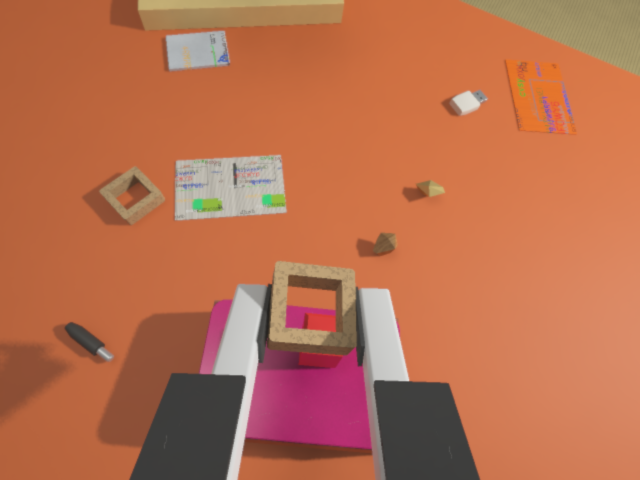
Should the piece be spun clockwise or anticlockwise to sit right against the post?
clockwise

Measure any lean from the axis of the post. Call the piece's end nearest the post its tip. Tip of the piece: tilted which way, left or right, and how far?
5° to the left

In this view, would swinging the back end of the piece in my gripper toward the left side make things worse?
No

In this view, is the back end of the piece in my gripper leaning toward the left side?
No

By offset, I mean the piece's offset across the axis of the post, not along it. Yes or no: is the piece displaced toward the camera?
Yes

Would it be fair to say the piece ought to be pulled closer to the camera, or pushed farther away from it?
pushed

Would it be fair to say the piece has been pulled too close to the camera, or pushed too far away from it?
pulled

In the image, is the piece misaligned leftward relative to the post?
Yes

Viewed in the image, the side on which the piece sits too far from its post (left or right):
Left

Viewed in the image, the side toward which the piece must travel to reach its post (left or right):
Right

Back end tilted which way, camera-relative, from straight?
Away from the camera.

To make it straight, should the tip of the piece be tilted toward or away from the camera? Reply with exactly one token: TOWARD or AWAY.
AWAY
